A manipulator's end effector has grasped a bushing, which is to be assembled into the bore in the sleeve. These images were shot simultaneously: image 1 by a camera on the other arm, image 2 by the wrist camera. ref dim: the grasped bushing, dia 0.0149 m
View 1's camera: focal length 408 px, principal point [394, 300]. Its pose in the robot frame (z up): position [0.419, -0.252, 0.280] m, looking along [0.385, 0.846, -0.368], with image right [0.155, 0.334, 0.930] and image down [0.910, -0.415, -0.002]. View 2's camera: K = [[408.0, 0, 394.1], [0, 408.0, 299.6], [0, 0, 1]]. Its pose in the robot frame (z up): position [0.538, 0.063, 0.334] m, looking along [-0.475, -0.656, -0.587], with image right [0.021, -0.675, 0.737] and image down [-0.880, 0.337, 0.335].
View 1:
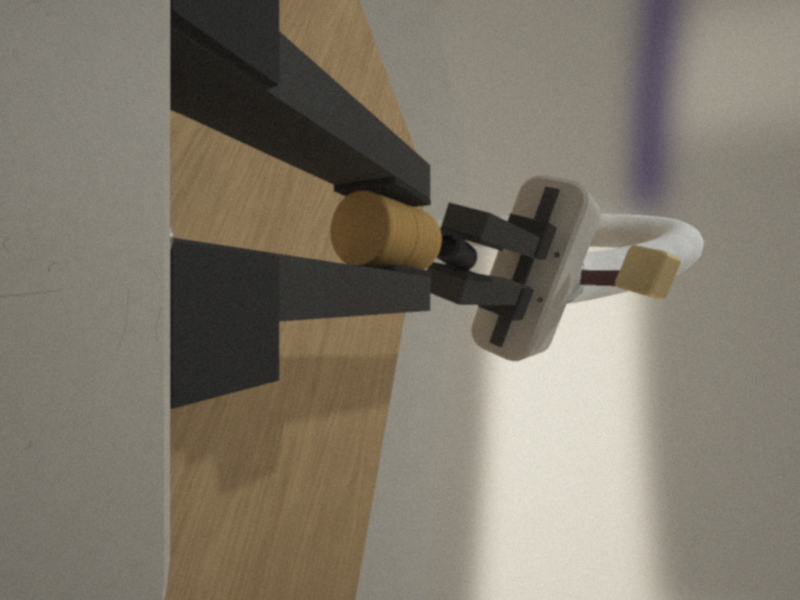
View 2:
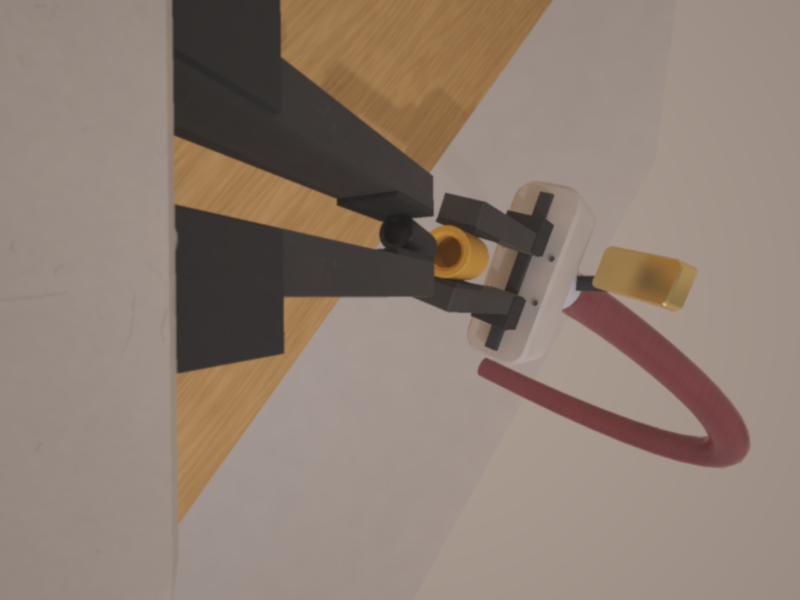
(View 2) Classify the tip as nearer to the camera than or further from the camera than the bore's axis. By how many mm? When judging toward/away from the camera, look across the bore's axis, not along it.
nearer, 0.6 mm

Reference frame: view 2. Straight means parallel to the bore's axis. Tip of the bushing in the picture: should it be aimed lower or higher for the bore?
higher

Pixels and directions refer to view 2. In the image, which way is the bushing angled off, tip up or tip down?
Tip down

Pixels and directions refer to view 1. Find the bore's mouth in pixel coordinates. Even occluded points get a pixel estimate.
[413, 241]

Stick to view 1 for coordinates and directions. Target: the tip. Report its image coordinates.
[446, 245]

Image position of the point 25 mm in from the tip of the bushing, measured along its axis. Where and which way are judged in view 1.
[464, 258]

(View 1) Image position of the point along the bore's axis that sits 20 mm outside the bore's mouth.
[435, 246]

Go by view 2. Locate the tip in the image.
[421, 248]

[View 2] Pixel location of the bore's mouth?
[444, 251]

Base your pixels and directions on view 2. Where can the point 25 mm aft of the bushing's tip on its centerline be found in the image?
[396, 231]

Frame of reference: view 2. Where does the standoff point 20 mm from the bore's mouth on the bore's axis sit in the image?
[429, 246]

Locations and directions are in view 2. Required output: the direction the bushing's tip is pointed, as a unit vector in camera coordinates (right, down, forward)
[0.44, 0.15, 0.88]

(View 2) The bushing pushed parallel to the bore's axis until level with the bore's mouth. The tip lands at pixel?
[444, 254]

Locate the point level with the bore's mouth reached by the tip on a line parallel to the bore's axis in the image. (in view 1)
[415, 237]
